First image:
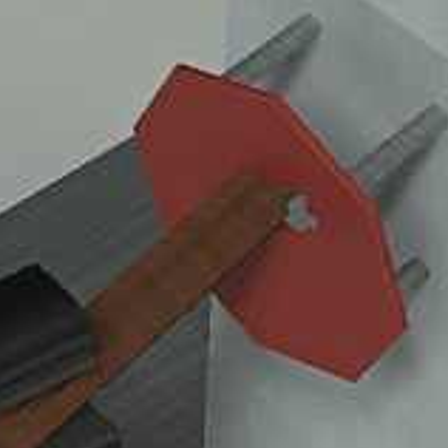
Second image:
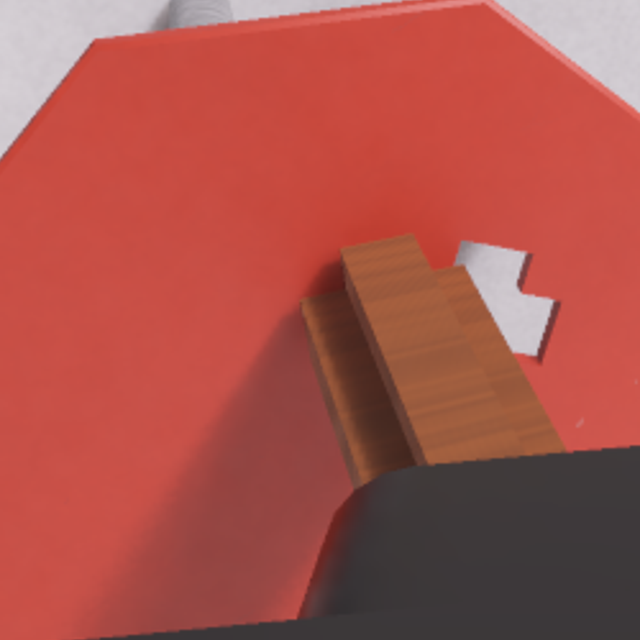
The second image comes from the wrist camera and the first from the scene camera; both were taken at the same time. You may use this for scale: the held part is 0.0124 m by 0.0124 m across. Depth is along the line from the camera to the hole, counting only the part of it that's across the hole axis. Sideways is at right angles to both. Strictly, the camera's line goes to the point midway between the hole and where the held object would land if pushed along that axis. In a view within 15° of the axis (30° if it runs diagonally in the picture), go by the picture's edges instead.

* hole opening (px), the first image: [291, 212]
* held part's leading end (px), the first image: [262, 195]
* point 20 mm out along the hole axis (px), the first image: [215, 271]
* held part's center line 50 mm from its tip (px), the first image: [80, 359]
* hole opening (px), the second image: [475, 320]
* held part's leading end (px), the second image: [388, 312]
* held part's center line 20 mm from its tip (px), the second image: [447, 448]
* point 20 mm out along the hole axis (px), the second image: [529, 444]
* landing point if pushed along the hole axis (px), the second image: [386, 309]
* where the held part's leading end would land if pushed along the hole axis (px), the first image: [264, 193]
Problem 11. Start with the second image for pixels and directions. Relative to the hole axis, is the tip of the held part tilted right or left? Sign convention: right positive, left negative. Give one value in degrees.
-2
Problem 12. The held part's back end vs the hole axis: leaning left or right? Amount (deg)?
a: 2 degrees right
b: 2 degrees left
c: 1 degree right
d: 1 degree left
a
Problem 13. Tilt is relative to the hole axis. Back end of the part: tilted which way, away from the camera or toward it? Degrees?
Away from the camera, 3°
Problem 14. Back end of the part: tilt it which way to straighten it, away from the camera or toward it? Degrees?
Toward the camera, 3°
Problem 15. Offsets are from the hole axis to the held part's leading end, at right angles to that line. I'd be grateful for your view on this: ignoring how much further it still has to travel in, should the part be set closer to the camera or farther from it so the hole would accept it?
farther
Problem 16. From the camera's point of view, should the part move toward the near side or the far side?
Toward the far side.
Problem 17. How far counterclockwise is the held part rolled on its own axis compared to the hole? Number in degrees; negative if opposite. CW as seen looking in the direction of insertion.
23
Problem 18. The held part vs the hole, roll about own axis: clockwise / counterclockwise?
counterclockwise
